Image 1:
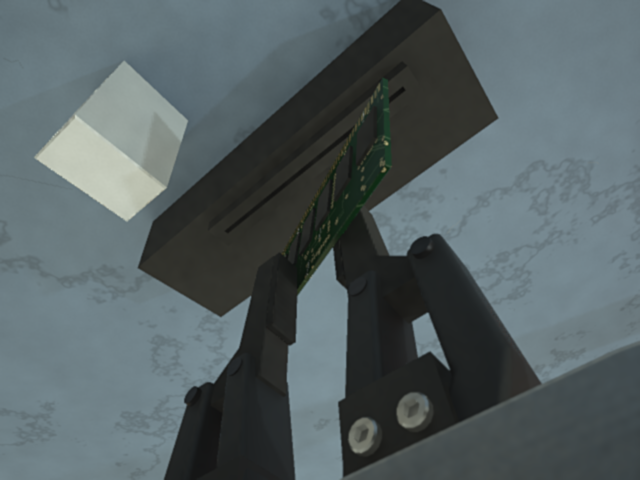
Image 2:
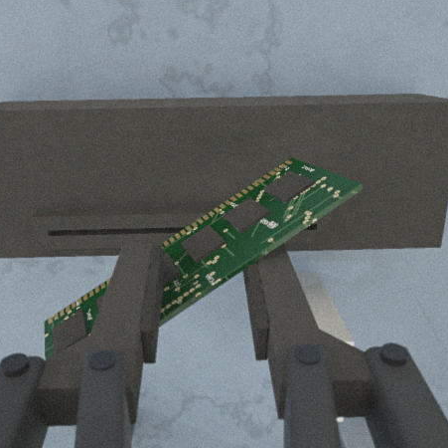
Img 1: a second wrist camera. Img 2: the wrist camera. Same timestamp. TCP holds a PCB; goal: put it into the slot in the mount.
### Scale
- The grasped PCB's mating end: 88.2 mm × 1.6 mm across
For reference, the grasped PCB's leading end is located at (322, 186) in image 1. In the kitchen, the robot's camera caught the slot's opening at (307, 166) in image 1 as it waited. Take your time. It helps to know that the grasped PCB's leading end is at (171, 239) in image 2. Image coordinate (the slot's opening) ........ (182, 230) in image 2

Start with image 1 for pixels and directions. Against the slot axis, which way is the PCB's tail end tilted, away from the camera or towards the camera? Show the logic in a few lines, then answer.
Leading end at (322, 186)
30 mm back along its center line: (313, 253)
If it were straight, that would be at (336, 239)
The difference has a component of 10.7 px away from the camera
At about 2.56 px/mm, that's 10.7 / 2.56 = 4.2 mm
Its tail end leans asin(4.2 / 30) = 8° that way, so its leading end points towards the camera
Final answer: away
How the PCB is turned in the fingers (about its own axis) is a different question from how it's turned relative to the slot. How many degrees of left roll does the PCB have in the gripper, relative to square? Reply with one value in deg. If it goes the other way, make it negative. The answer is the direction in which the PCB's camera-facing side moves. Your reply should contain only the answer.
28
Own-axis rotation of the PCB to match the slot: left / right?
right
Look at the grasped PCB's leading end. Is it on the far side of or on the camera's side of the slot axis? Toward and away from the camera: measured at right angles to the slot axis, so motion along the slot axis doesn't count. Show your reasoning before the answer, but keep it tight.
Image 1: leading end at (322, 186), slot at (307, 166)
Image 2: leading end at (171, 239), slot at (182, 230)
Let g be the gap along the axis, d the offset away from image 1's camera, and s the offset to the right in image 1
s ≈ 3.6 mm
In image 1 it looks 7.9 mm out along the axis: 0.48 g + 0.88 d - 0.02 s = 7.9
In image 2 it looks 3.1 mm out along the axis: 0.33 g - 0.88 d - 0.33 s = 3.1
Solving: g = 15.1 mm, d = 0.8 mm
Final answer: far side
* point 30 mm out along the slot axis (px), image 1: (317, 211)
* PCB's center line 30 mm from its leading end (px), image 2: (200, 277)
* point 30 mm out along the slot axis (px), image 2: (179, 265)
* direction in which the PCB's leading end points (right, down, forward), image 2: [-0.31, -0.34, 0.89]
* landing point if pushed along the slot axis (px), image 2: (174, 223)
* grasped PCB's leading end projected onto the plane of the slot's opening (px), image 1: (316, 166)
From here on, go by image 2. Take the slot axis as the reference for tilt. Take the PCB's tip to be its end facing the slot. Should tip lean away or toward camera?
toward
